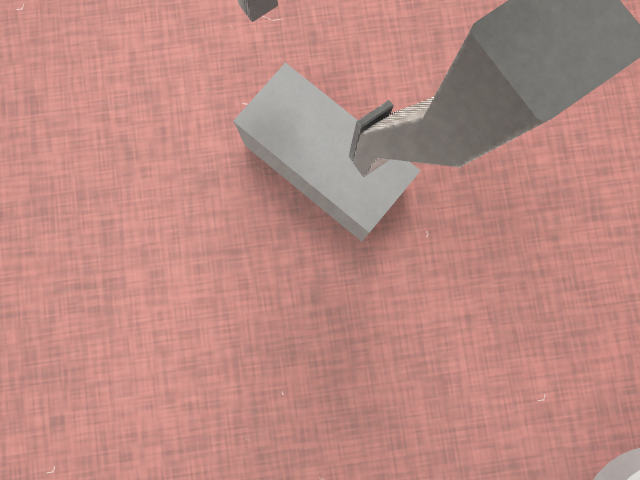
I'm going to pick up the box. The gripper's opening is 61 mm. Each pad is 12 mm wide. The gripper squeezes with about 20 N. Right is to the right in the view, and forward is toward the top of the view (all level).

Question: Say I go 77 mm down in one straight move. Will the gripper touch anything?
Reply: Yes.
